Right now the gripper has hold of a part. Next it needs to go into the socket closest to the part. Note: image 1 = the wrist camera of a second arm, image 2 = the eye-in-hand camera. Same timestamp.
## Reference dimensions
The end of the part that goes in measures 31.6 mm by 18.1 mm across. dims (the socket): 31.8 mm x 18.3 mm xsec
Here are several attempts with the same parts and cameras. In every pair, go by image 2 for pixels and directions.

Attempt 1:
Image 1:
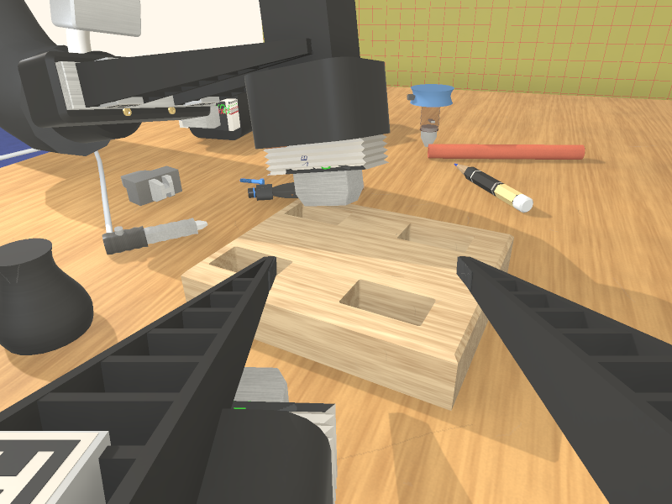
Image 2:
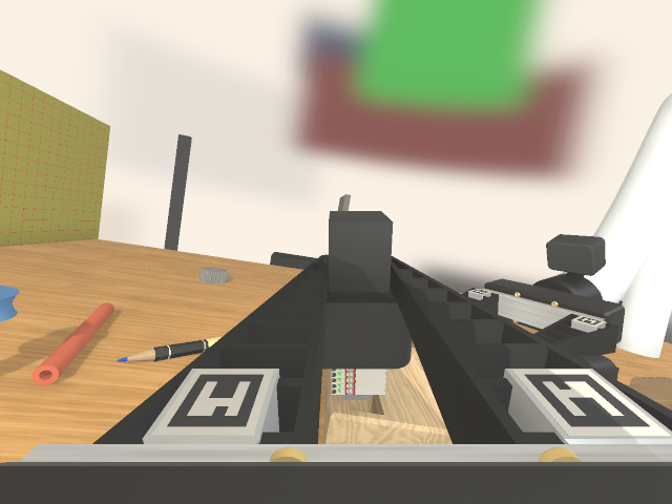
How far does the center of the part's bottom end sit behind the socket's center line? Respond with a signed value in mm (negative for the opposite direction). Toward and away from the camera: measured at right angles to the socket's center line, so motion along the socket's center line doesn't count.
+2.9

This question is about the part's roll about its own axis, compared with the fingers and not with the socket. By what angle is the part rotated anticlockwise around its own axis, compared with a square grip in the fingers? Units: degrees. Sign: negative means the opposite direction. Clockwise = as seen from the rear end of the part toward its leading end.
0
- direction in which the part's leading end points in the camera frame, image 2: [0.00, 0.96, 0.27]
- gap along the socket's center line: 3.9 mm

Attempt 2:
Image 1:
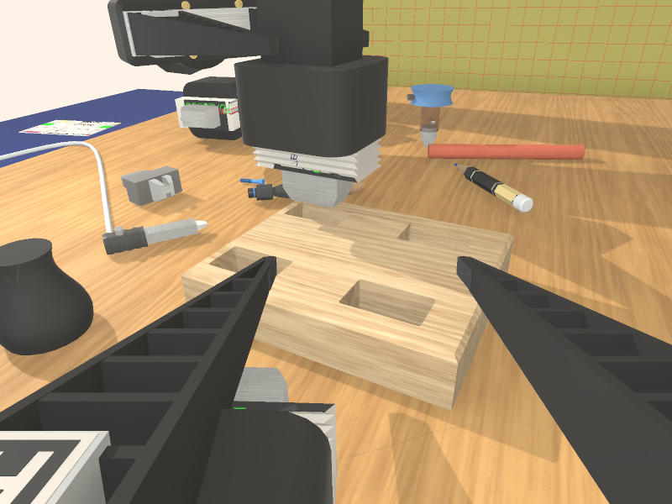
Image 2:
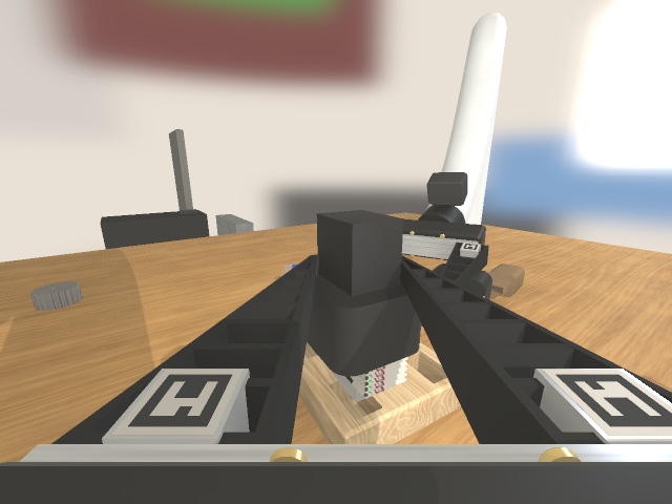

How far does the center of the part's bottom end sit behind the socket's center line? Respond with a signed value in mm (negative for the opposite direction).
0.0

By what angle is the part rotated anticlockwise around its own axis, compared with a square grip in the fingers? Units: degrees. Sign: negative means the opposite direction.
+29
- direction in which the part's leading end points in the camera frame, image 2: [0.00, 0.96, 0.27]
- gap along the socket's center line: 7.9 mm

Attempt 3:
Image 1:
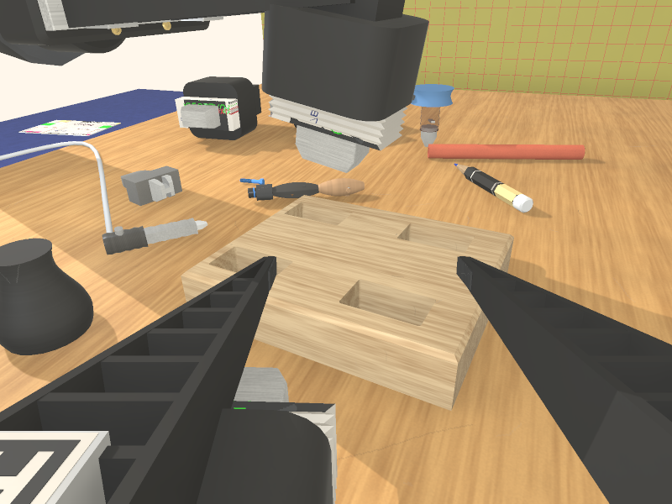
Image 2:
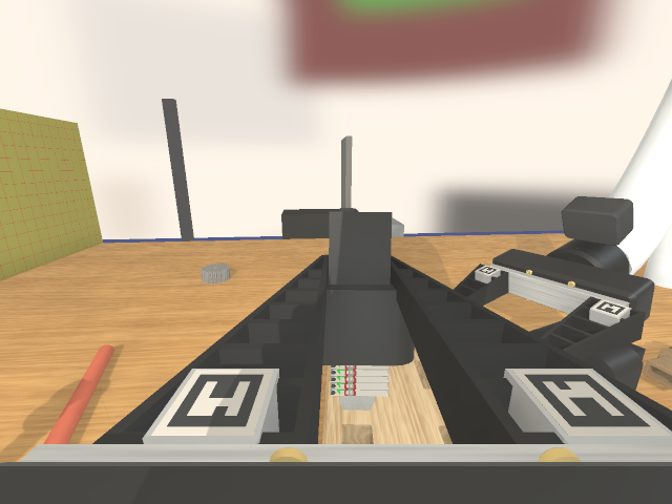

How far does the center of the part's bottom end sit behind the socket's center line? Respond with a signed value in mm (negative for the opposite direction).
+6.8

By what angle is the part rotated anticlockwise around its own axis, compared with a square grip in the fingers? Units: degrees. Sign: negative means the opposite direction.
0
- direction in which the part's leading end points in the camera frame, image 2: [-0.01, 0.99, 0.11]
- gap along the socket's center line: 28.4 mm

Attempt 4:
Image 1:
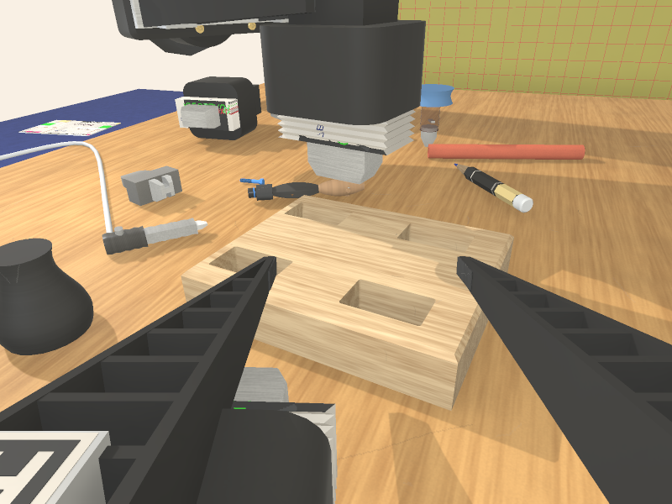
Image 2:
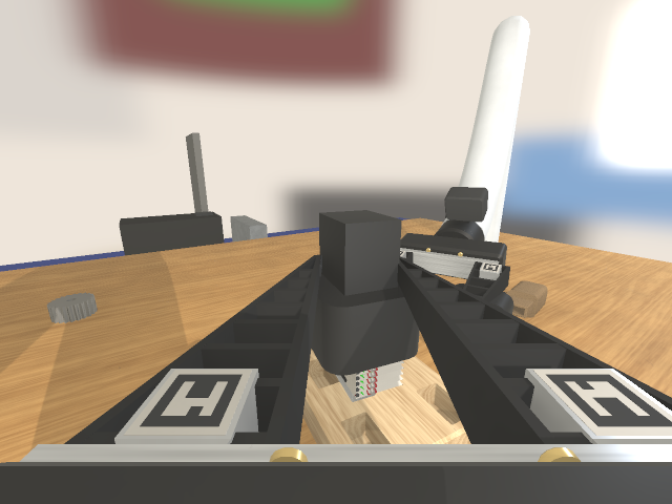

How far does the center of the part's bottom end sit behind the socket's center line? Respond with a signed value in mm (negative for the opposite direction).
+13.7

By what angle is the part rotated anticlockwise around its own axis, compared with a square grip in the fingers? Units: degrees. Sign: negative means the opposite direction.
+22
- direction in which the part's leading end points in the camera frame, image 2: [0.00, 0.96, 0.27]
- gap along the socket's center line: 23.1 mm

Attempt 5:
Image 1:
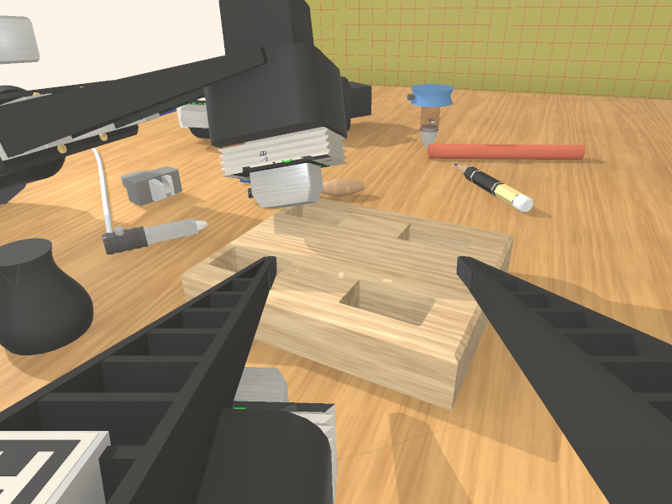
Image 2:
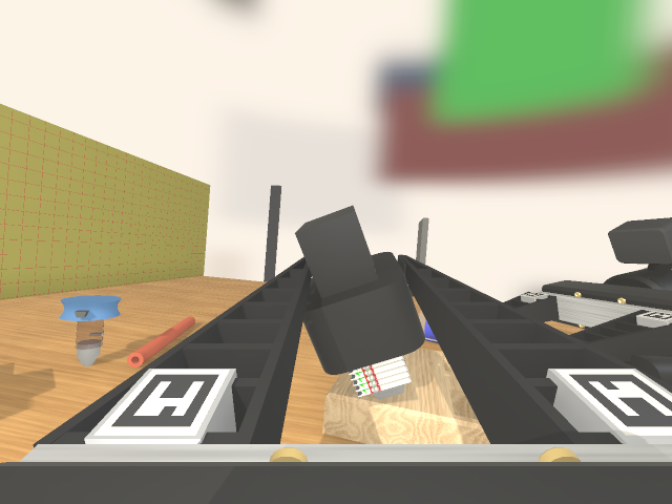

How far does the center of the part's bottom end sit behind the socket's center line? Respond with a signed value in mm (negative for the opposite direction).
-10.1

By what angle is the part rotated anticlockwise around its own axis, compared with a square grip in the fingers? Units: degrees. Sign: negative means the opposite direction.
-3
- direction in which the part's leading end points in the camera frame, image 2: [0.35, 0.92, 0.20]
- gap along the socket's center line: 7.8 mm
